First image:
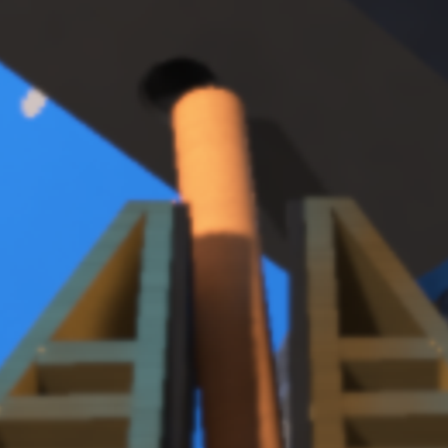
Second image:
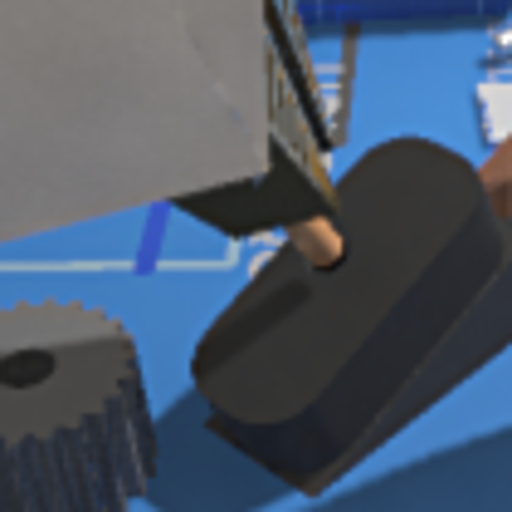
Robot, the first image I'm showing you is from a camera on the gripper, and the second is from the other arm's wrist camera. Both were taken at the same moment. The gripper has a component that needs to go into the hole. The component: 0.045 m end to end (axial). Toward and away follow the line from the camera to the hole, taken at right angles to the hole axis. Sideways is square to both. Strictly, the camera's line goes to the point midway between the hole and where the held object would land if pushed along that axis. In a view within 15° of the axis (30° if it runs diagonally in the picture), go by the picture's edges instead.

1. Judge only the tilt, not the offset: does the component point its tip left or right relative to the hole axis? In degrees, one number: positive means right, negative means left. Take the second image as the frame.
7.9

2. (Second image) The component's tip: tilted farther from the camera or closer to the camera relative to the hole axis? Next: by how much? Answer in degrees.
2.9° farther

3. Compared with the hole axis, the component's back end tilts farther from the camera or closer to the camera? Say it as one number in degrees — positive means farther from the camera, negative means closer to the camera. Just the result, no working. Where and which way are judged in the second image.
-2.9

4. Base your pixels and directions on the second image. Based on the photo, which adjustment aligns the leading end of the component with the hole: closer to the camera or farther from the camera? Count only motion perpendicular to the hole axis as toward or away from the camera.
Farther

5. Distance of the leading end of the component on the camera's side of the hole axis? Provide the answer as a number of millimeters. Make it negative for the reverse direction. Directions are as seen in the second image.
3
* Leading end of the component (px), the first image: (208,113)
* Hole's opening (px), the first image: (181,92)
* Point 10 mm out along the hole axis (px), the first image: (178,165)
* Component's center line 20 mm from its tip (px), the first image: (227,293)
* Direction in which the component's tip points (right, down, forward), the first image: [-0.09, -0.59, 0.80]
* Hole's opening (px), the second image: (326,255)
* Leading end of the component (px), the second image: (324,249)
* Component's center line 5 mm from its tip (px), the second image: (312,235)
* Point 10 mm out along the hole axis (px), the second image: (306,220)
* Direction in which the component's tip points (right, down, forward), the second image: [0.36, 0.40, 0.84]
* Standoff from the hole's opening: 5 mm
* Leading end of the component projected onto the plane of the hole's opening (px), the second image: (333,265)
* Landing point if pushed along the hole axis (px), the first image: (209,80)
